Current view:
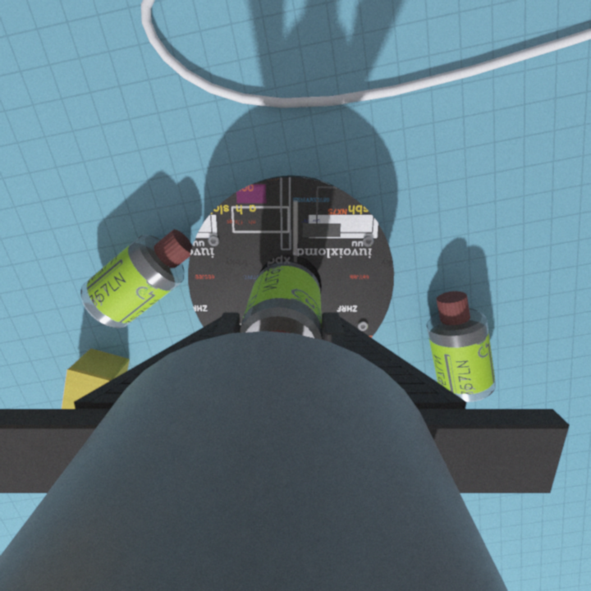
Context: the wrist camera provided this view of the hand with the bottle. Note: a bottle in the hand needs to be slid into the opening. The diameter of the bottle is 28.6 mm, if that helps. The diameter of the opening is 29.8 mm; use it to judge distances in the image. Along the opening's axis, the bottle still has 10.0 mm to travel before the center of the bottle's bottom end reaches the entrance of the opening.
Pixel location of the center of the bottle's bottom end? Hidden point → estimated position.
(286, 290)
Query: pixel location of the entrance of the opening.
(289, 286)
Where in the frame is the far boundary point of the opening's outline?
(287, 316)
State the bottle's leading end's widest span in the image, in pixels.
57 px
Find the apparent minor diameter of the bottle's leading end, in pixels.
50 px
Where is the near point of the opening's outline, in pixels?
(291, 254)
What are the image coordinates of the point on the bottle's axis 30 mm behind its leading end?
(281, 328)
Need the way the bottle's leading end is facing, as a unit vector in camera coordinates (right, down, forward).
[0.04, -0.44, 0.90]
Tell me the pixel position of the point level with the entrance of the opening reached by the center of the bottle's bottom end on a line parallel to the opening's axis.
(287, 283)
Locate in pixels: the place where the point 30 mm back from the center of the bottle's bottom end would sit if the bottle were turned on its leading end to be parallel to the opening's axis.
(284, 318)
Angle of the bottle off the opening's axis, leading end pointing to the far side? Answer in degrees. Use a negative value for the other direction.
-7.8
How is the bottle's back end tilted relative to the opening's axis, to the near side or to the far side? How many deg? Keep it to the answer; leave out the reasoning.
Far side, 7.8°
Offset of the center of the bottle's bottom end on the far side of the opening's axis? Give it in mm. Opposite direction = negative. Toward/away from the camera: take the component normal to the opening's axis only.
-1.2
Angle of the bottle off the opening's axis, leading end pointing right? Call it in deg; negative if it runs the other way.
1.6
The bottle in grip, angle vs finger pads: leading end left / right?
Right
